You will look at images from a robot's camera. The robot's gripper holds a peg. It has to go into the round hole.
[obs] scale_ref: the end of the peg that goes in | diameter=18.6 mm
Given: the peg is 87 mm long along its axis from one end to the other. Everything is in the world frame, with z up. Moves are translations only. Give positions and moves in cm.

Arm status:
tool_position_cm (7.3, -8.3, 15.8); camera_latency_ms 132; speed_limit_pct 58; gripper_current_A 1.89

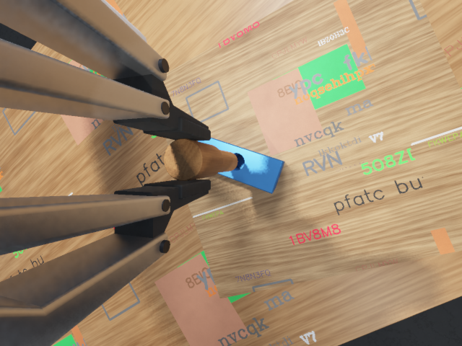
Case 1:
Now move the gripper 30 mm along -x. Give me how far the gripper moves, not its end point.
(-3.0, 0.0, 0.0)
